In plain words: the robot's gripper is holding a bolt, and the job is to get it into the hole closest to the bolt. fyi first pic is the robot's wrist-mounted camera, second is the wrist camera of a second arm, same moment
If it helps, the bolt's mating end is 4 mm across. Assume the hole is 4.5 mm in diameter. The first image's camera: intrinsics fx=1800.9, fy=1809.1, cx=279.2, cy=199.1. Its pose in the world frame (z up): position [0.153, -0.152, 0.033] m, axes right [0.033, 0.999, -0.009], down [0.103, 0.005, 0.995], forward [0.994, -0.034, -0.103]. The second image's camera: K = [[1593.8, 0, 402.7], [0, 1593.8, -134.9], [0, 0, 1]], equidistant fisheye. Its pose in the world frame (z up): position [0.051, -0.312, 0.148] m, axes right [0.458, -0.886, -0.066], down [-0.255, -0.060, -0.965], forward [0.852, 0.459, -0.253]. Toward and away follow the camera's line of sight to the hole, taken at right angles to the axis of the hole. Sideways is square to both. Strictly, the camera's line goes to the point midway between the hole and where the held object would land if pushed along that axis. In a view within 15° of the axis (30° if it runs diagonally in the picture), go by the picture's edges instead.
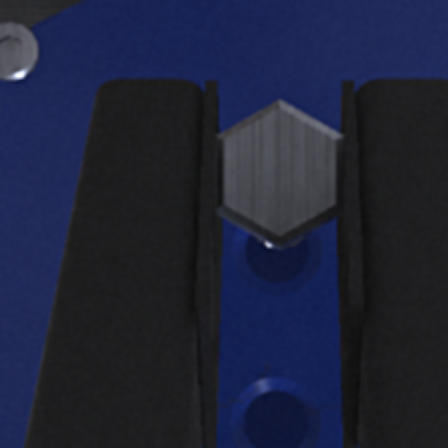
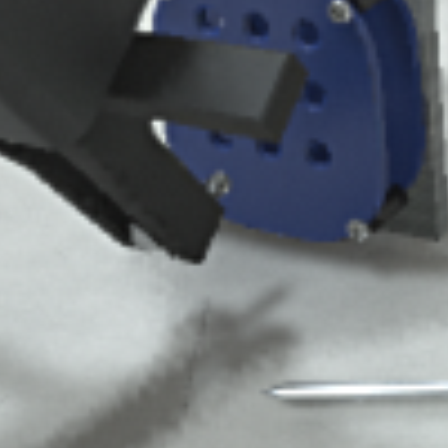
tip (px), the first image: (280, 217)
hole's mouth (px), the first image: (277, 249)
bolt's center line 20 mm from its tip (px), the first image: (279, 180)
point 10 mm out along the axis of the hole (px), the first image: (276, 238)
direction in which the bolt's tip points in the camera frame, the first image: [0.00, 0.10, 0.99]
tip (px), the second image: (223, 181)
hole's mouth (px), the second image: (267, 145)
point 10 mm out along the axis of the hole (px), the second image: (237, 167)
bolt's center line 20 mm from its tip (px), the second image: (156, 227)
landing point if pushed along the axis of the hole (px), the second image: (267, 150)
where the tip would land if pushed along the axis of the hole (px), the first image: (280, 236)

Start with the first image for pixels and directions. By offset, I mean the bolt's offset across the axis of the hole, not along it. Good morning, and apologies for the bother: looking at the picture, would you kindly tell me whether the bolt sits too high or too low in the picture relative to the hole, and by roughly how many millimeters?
Too high, by 1 mm

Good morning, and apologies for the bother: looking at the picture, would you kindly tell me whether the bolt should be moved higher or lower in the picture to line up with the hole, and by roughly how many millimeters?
Lower, by 1 mm

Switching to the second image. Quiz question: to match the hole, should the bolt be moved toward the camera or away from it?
Toward it
